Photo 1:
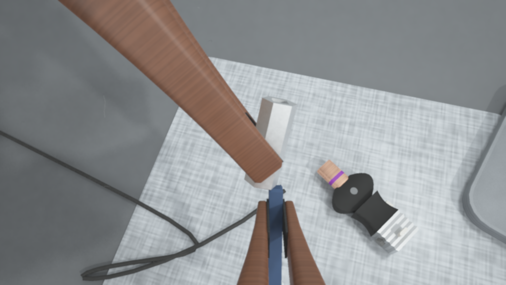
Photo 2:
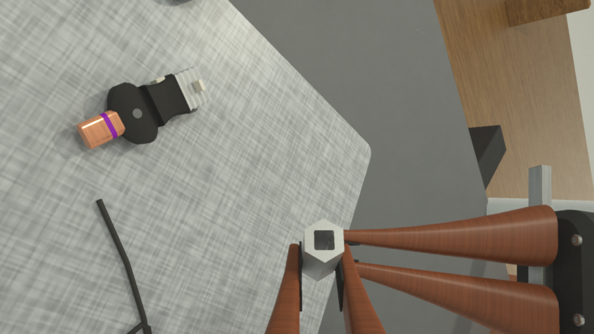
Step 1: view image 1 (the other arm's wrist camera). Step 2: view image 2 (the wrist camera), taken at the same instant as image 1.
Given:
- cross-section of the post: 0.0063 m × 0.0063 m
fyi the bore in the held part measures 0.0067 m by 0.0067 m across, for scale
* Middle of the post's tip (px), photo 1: (275, 186)
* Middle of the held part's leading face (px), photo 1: (260, 182)
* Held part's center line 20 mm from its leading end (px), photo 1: (270, 140)
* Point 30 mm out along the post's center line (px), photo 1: (276, 122)
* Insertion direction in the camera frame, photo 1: [0.01, 0.95, 0.30]
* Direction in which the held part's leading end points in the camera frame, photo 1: [-0.20, 0.93, 0.30]
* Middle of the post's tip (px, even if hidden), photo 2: (311, 246)
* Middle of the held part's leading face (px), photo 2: (316, 263)
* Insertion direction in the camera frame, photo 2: [0.02, 0.22, 0.98]
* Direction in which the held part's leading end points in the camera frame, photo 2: [-0.02, 0.42, 0.91]
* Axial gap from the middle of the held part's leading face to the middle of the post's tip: 3.5 mm
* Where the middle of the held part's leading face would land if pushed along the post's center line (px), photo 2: (316, 263)
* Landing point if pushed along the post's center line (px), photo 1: (260, 189)
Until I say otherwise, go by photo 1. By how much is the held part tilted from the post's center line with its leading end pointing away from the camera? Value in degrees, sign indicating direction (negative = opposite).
0
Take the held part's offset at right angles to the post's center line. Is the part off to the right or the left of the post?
It's off to the left.
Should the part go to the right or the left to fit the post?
It should go to the right.
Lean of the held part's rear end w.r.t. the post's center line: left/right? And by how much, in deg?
12° right
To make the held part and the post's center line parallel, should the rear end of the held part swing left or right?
Left
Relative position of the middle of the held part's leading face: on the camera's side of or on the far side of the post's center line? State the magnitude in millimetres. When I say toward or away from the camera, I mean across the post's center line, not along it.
3.2 mm to the camera's side
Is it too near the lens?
Yes
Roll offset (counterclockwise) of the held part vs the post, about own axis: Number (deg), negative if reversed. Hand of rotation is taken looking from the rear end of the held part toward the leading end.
7
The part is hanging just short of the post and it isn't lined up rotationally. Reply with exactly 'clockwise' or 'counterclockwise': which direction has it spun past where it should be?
counterclockwise
